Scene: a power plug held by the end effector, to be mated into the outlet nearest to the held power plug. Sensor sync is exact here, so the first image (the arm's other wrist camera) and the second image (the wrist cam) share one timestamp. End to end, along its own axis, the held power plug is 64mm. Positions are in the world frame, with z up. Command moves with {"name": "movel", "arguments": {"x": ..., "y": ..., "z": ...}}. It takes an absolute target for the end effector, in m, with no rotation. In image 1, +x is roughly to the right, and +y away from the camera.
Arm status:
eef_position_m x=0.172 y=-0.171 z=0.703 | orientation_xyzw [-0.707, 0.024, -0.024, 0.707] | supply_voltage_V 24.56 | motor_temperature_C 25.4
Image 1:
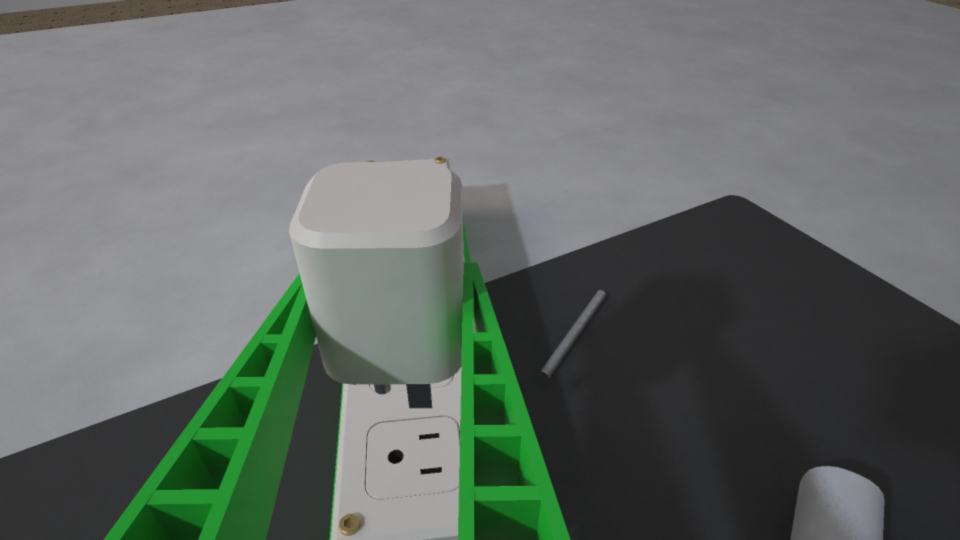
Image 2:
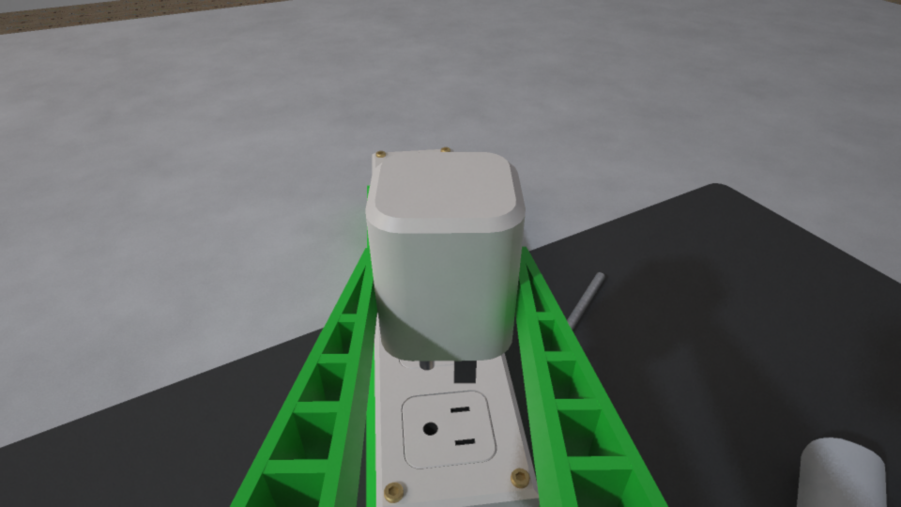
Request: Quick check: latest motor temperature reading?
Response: 25.4 C

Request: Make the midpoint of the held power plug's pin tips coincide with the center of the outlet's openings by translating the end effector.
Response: {"name": "movel", "arguments": {"x": 0.172, "y": -0.169, "z": 0.668}}
